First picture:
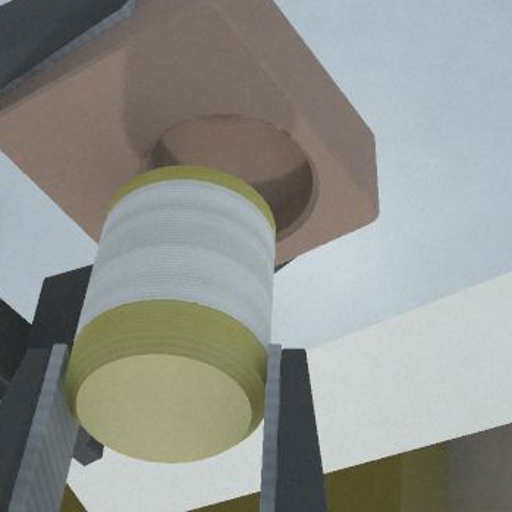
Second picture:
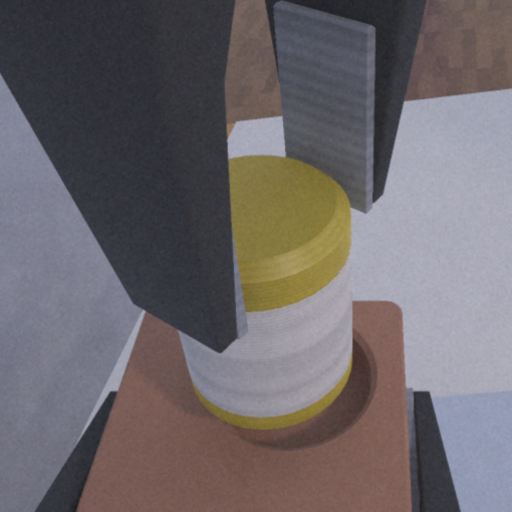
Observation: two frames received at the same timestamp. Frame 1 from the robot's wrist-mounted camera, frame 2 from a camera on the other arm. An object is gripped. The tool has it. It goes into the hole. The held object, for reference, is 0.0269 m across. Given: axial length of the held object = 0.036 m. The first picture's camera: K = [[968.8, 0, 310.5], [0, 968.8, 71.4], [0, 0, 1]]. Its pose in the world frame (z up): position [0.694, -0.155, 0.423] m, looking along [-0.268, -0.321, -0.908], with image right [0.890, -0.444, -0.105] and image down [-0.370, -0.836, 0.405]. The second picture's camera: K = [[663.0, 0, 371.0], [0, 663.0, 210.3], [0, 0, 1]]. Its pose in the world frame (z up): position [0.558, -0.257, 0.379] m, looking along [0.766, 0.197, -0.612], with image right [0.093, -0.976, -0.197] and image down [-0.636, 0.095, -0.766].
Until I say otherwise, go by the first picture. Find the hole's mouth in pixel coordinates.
[228, 186]
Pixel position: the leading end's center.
[192, 221]
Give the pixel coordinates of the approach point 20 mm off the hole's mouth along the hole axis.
[217, 273]
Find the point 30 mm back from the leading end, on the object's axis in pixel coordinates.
[169, 375]
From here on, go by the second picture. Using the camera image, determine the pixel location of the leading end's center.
[273, 366]
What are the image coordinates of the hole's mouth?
[294, 374]
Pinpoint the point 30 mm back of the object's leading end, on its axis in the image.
[256, 234]
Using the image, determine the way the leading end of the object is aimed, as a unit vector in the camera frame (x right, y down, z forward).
[-0.01, 0.77, 0.64]
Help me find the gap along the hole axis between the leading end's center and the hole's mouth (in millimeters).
8.4 mm
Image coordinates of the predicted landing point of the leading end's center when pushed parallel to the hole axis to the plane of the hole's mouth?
[277, 395]
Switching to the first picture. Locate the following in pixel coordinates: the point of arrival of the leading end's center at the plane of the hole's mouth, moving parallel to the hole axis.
[198, 186]
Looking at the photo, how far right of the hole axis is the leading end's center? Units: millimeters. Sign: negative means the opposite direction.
-5.0
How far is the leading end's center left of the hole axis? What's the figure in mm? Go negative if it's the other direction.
5.0
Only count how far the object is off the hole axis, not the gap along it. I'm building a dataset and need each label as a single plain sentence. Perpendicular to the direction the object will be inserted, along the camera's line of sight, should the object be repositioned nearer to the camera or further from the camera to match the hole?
It should be repositioned nearer to the camera.
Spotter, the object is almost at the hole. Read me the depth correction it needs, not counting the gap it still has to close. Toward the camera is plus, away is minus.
+1.0 mm
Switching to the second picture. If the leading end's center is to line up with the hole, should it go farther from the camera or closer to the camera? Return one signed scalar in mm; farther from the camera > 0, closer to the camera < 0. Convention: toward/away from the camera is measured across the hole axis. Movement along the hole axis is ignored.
3.8
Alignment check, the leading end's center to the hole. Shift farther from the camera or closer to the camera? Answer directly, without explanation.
farther
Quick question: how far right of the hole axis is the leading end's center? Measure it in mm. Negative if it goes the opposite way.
-3.4
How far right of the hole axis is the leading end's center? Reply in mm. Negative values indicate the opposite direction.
-3.4
